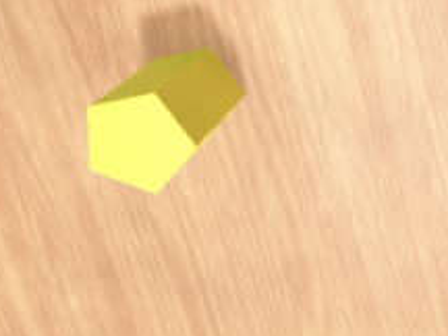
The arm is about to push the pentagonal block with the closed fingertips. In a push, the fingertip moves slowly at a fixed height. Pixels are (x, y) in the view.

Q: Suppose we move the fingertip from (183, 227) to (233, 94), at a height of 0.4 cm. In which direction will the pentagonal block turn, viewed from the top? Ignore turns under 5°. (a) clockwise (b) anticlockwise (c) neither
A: b
